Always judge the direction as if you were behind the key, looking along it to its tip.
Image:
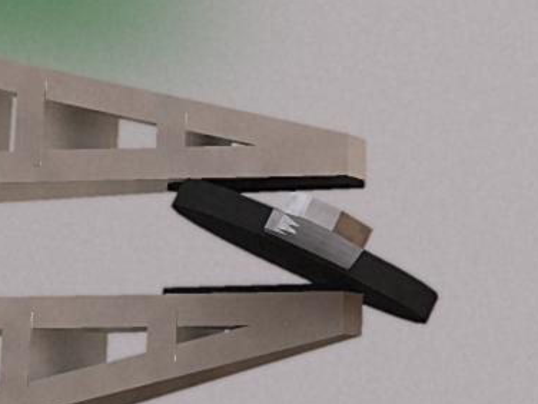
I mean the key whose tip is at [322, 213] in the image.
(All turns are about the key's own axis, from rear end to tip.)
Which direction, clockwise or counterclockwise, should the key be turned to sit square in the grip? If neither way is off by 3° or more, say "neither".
clockwise
